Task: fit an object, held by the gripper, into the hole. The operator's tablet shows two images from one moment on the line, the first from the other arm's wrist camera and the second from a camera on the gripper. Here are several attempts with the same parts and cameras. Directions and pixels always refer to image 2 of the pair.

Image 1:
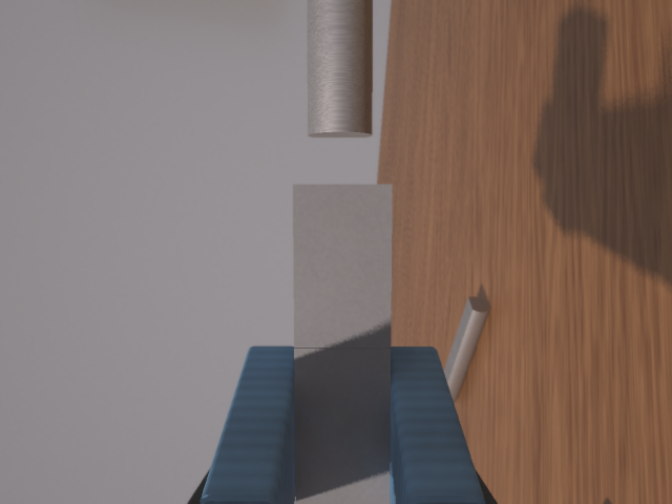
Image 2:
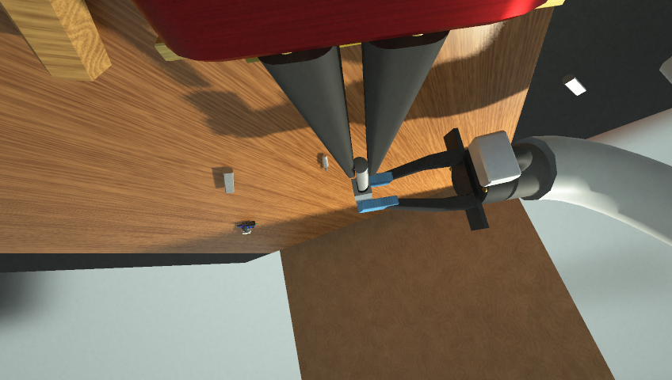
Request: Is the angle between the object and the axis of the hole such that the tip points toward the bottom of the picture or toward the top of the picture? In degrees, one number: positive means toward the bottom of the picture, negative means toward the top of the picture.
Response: 0
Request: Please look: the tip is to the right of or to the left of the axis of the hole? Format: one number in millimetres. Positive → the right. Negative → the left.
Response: 0.1
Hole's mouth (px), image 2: (361, 185)
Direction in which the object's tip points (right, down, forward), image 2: [0.12, 0.22, 0.97]
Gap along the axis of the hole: 7.9 mm

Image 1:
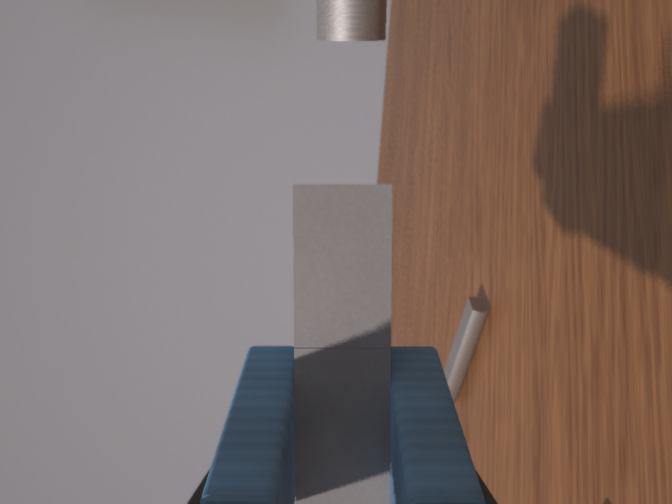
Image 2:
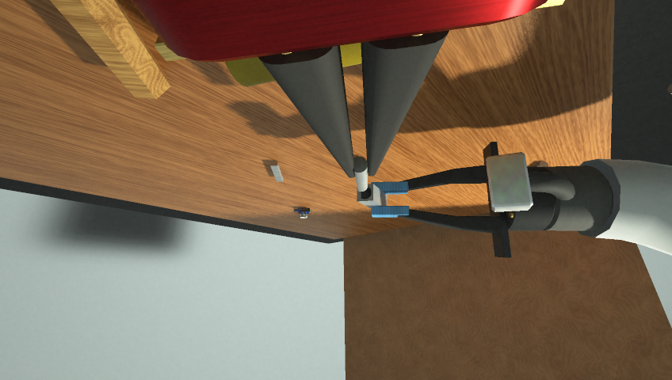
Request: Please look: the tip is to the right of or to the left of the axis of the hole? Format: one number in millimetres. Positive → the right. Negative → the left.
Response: 4.0
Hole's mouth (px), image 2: (364, 192)
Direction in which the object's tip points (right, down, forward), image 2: [0.12, 0.24, 0.96]
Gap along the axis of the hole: 21.6 mm
